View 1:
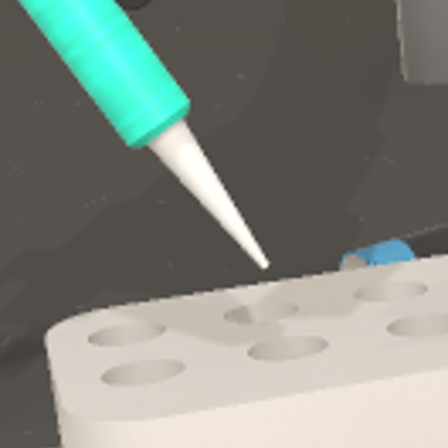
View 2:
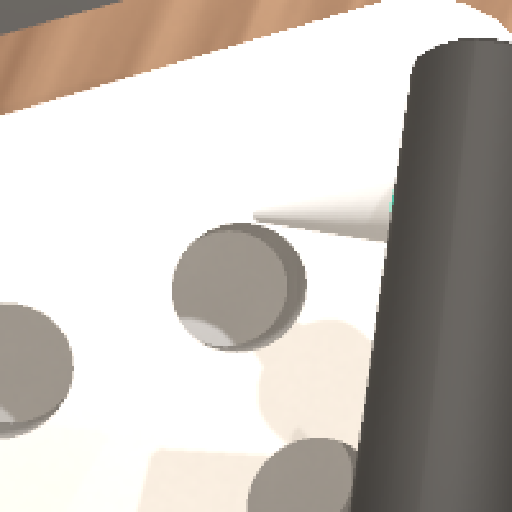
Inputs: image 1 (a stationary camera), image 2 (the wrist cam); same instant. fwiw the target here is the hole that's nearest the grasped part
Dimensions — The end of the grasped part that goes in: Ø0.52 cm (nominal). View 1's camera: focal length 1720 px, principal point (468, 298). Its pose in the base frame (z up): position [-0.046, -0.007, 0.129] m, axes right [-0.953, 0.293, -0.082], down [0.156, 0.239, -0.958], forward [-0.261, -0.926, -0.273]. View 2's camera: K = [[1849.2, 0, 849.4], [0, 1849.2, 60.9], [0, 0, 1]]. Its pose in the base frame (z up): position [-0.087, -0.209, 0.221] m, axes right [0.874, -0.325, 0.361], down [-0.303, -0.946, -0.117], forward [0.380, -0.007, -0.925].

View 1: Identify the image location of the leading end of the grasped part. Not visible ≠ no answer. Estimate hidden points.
(265, 266)
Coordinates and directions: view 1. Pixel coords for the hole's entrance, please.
(287, 348)
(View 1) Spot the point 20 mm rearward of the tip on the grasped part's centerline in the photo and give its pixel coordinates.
(164, 130)
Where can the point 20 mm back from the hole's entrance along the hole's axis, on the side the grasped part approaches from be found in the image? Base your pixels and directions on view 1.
(269, 191)
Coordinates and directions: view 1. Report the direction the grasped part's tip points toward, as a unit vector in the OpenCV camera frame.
[0.58, 0.80, 0.18]
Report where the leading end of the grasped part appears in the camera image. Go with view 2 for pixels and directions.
(259, 215)
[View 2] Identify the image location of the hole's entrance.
(239, 287)
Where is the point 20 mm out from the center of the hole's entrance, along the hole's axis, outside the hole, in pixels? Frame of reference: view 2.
(256, 286)
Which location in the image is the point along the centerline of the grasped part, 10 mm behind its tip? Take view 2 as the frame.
(343, 213)
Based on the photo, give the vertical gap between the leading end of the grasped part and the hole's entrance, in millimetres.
12.0
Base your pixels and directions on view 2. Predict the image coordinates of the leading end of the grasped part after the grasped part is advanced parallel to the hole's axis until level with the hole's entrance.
(249, 221)
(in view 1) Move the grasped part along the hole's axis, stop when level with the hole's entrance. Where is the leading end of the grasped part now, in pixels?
(277, 361)
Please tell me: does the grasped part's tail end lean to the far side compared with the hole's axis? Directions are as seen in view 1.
Yes
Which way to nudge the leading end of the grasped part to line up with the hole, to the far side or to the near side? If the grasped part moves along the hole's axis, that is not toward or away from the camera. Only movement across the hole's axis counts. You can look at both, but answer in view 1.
Far side
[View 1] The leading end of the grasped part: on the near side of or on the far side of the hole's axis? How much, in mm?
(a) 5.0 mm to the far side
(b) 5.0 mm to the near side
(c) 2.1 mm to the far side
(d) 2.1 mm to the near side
b
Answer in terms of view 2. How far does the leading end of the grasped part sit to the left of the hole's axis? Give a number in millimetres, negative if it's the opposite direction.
-0.5
